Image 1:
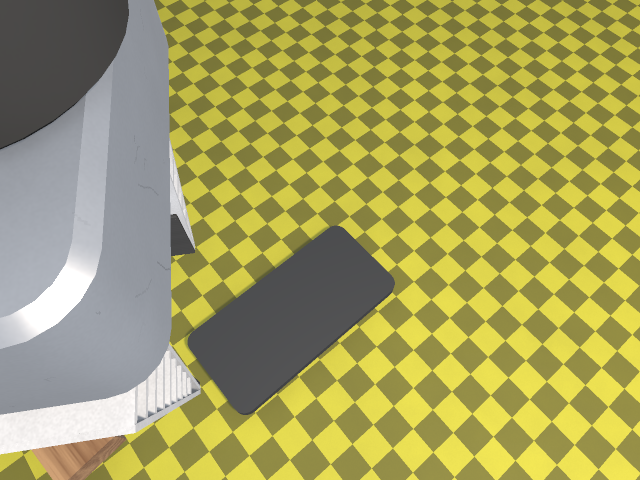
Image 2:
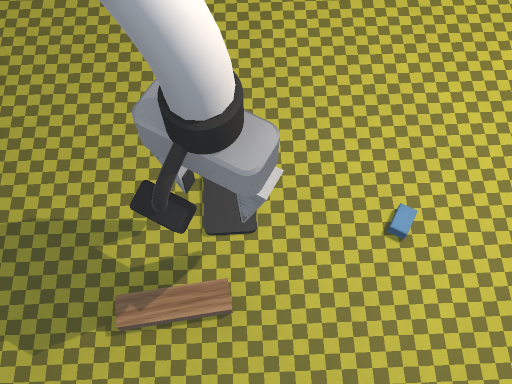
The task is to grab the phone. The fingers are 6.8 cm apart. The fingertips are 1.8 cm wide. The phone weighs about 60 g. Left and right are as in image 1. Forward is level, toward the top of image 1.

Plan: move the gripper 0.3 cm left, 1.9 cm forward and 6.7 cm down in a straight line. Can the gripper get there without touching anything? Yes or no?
Yes
